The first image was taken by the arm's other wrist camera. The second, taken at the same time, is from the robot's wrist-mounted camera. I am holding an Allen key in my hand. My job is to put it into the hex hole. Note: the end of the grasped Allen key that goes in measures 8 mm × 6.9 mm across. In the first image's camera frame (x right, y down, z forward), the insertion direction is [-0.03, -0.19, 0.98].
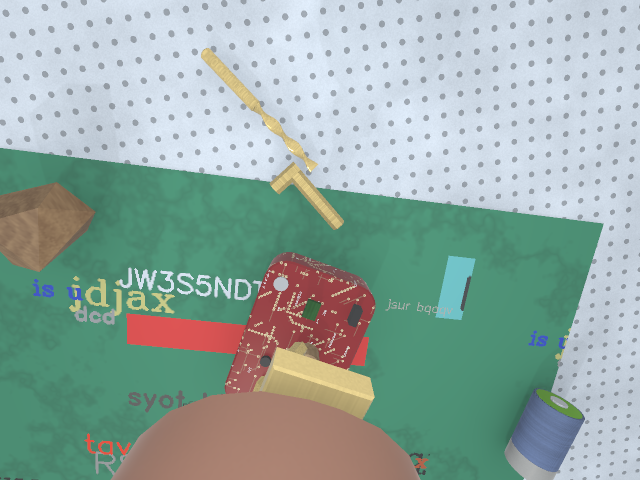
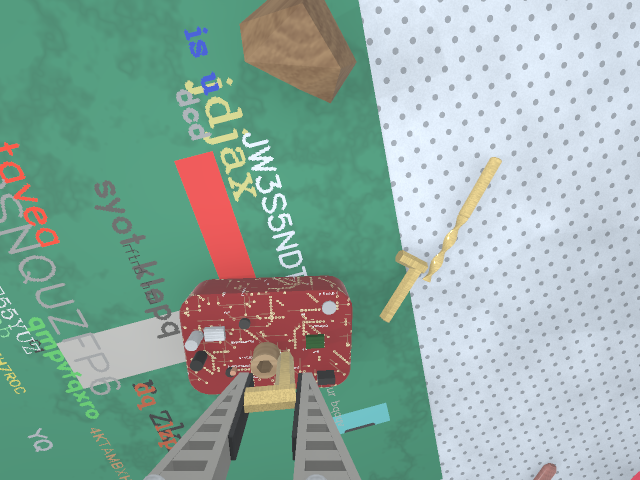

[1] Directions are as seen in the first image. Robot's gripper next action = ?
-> Swing the Allen key's tail end 18 deg right and 8 deg to the far side, pivoting on its tip. Move the Allen key 3 mm right and 13 mm to the far side. Then push it straight in.
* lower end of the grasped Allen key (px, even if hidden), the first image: (300, 348)
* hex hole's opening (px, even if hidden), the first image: (305, 367)
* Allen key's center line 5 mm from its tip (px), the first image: (296, 352)
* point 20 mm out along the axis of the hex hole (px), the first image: (304, 395)
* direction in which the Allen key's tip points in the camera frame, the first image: [0.27, -0.03, 0.96]
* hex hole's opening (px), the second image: (264, 366)
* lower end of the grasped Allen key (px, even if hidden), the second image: (285, 358)
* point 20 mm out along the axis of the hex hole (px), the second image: (260, 397)
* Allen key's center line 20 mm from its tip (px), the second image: (285, 374)
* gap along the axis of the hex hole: 3 mm
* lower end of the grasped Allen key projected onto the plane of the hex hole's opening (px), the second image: (285, 354)
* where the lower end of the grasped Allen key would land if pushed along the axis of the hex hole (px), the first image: (300, 344)
